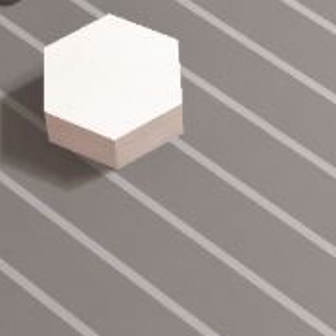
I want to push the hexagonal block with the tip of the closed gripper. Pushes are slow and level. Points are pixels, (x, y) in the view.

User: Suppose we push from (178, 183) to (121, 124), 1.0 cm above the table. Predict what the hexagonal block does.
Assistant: It slides, and turns clockwise by about 5° (seen from above).
